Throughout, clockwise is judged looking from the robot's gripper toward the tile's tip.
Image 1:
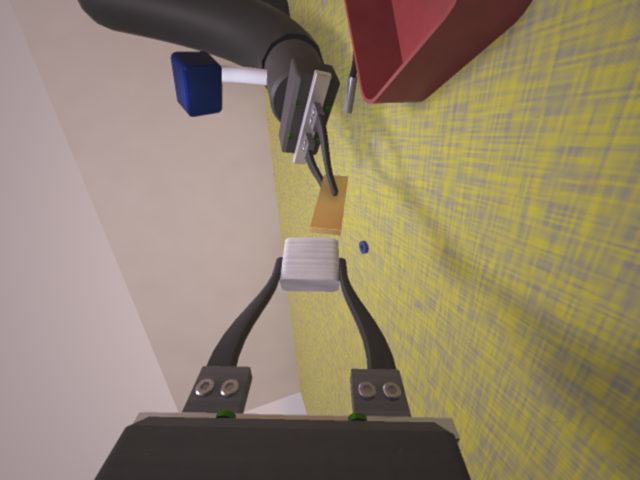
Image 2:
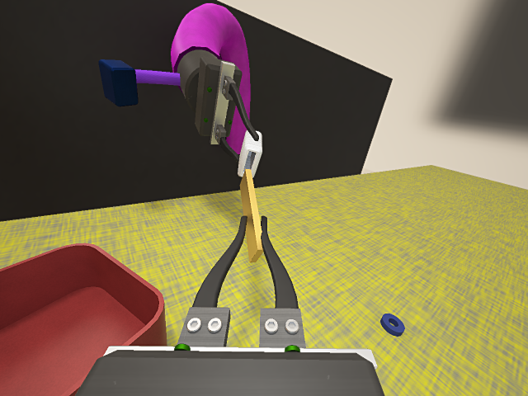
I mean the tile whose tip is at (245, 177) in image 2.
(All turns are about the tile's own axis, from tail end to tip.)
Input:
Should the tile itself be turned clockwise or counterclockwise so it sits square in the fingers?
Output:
Counterclockwise
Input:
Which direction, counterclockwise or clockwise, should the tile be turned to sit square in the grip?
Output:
Counterclockwise
